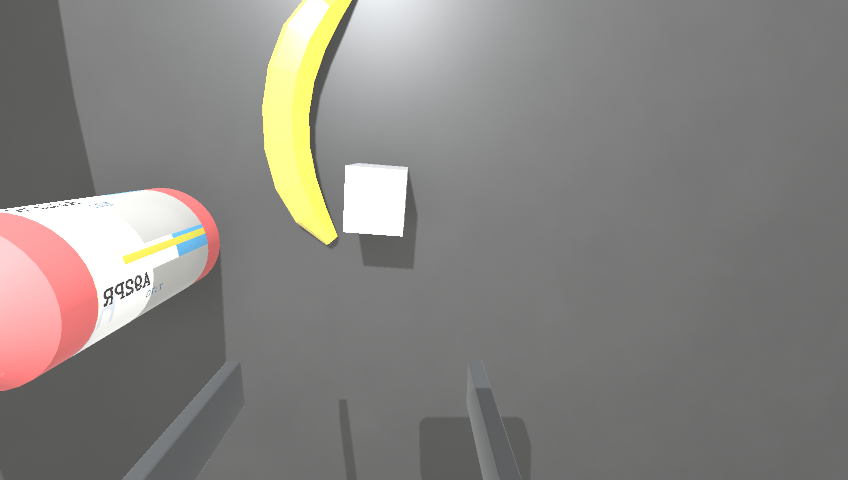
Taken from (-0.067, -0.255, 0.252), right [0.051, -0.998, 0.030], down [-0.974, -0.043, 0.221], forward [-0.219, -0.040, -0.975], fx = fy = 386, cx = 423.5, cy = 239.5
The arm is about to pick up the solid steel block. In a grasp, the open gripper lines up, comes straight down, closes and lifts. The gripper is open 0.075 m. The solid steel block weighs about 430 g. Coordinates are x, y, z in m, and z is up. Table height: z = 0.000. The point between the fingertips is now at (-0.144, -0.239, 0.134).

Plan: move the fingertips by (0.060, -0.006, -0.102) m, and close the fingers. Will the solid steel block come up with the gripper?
Yes

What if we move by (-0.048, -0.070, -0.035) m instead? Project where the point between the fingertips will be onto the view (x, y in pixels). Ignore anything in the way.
(517, 433)

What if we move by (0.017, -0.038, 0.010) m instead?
(477, 355)
